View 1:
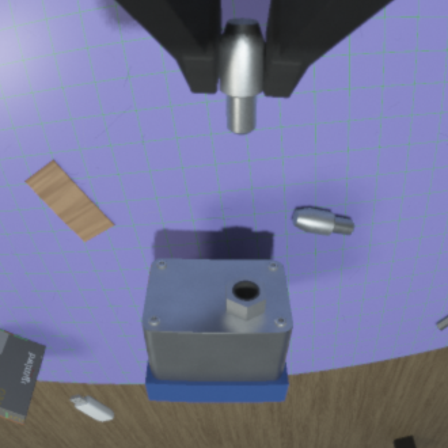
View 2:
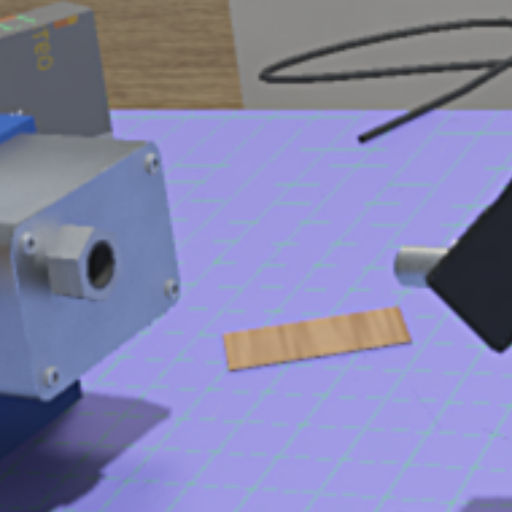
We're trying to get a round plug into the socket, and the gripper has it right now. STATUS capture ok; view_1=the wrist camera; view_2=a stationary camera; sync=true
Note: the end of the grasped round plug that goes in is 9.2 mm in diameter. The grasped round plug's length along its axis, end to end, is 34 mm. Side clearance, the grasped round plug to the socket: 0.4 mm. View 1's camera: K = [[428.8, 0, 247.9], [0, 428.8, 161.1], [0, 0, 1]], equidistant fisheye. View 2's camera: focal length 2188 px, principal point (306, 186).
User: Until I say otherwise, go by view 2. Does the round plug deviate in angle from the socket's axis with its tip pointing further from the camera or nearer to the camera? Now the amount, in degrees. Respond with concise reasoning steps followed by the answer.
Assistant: Tip at (399, 265)
10 mm back along its center line: (441, 267)
If it were straight, that would be at (440, 269)
The difference has a component of 0.6 px further from the camera
At about 2.02 px/mm, that's 0.6 / 2.02 = 0.3 mm
Its rear end leans asin(0.3 / 10) = 2° that way, so its tip points nearer to the camera
=> 2° nearer
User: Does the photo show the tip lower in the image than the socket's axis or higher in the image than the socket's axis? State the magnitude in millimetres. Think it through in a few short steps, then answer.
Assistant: Tip at (399, 265), socket at (100, 264)
Gap along the axis ≈ 76.5 mm
Pushed straight in, it lands at (112, 239)
Its miss has a component of 26.6 px toward the top of the picture
Scale that way ≈ 4.25 px/mm
Offset = 26.6 / 4.25 = 6.3 mm
=> 6.3 mm higher
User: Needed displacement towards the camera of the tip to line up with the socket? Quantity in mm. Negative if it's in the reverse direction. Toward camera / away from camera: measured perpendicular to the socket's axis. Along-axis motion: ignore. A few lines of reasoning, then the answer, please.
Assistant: View 2: tip at (399, 265), socket at (100, 264)
View 1: tip at (241, 130), socket at (246, 290)
Let g be the gap along the axis, d the offset away from view 2's camera, and s the offset downward in view 2
s ≈ -6.3 mm
In view 2 it looks 64.9 mm out along the axis: 0.82 g + 0.57 d = 64.9
In view 1 it looks -5.5 mm across the axis (right is positive): -0.94 d + 0.33 s = -5.5
Solving: g = 76.6 mm, d = 3.6 mm
=> 3.6
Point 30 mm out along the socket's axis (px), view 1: (250, 237)
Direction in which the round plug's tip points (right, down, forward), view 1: [-0.02, 0.85, 0.52]
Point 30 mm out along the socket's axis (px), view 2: (208, 275)
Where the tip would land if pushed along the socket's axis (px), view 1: (232, 297)
